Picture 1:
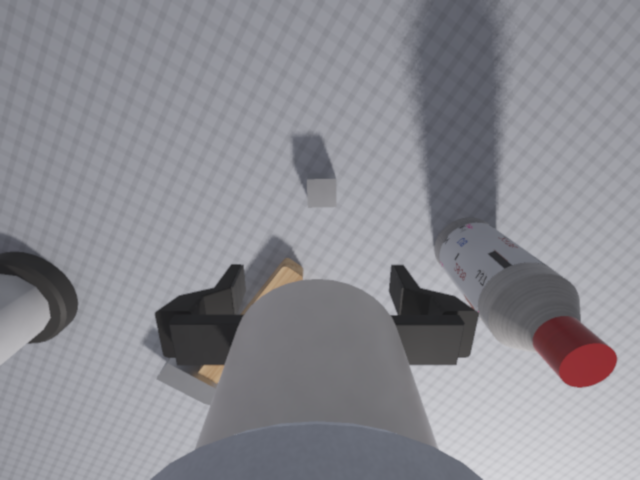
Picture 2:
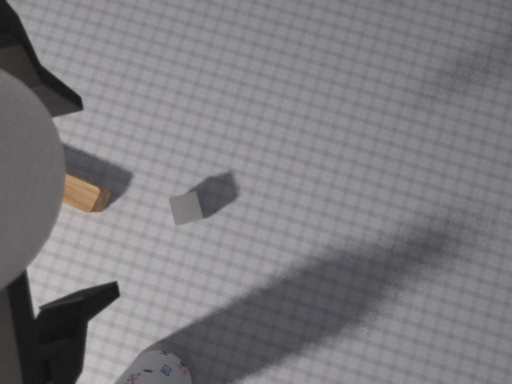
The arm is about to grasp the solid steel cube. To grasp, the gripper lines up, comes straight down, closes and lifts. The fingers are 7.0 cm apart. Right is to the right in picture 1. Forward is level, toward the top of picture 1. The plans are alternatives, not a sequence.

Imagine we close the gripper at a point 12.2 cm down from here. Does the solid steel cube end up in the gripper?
Yes

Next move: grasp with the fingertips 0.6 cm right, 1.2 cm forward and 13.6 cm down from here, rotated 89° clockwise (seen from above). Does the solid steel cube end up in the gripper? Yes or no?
Yes

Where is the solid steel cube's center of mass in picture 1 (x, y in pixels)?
(321, 190)

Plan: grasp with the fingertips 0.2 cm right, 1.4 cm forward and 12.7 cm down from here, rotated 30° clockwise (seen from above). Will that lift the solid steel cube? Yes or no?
Yes

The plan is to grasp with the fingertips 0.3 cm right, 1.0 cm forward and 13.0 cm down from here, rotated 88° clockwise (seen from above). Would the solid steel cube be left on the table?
No.

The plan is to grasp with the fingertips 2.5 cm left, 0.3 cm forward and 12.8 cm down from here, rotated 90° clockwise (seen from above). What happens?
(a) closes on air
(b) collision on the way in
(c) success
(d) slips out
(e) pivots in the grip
a
